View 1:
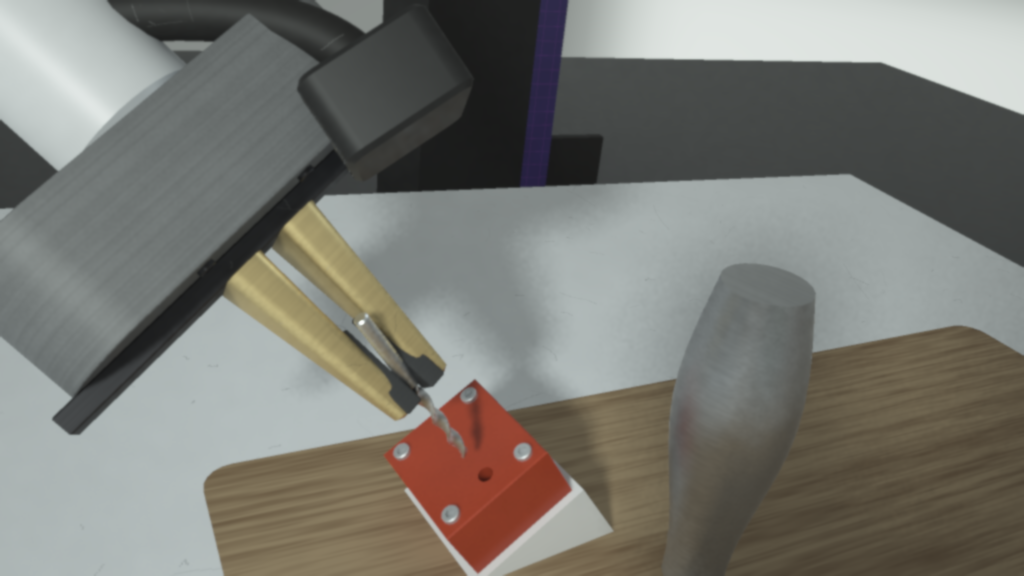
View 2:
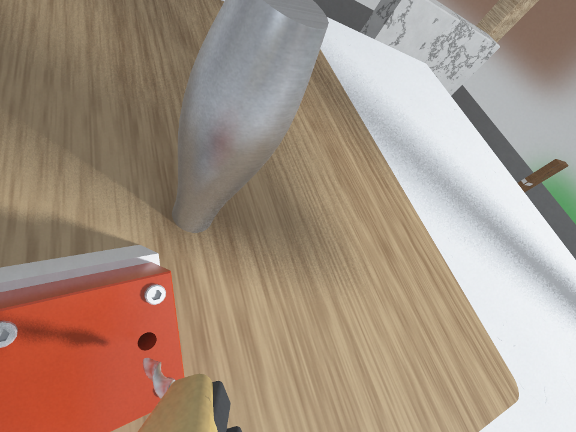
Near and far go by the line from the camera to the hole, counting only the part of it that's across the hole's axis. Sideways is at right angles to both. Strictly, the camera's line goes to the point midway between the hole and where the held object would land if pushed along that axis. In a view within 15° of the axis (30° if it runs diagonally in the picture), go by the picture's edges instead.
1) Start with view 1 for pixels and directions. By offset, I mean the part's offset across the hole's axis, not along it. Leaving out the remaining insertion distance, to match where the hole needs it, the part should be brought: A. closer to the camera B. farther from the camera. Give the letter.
A

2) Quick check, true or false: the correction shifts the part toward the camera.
True

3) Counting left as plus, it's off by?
1.0 mm

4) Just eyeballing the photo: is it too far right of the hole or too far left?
It's too far left.

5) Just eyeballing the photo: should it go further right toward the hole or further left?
It should go further right.
